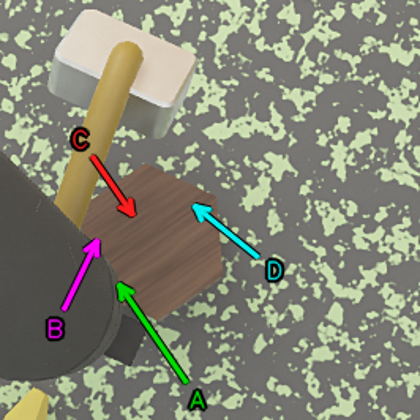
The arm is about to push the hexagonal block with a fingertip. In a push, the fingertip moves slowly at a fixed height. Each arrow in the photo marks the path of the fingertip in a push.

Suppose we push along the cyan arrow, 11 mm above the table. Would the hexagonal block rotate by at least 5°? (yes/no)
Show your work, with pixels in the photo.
The push goes from (257, 256) to (195, 206).
In the photo, it goes mostly left.
The center of mass is at (152, 244).
The push's line passes above the center of mass.
Pushing left, above the center of mass, turns it counterclockwise.
Answer: yes
